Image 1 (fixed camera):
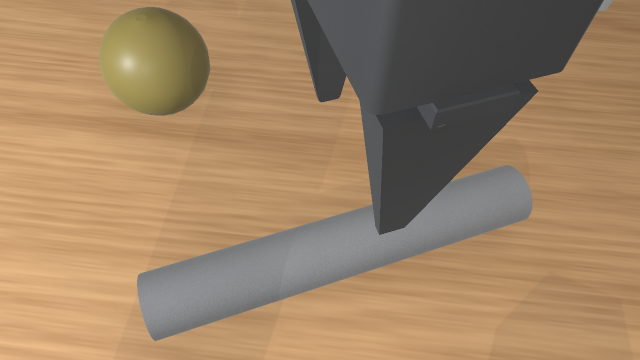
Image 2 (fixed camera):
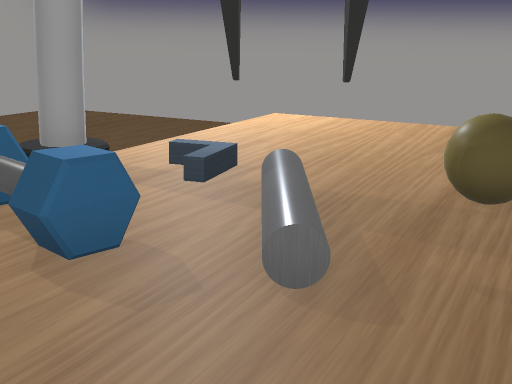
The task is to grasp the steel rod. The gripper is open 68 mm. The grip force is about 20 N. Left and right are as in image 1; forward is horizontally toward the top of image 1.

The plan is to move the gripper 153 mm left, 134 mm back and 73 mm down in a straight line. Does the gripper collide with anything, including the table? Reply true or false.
false
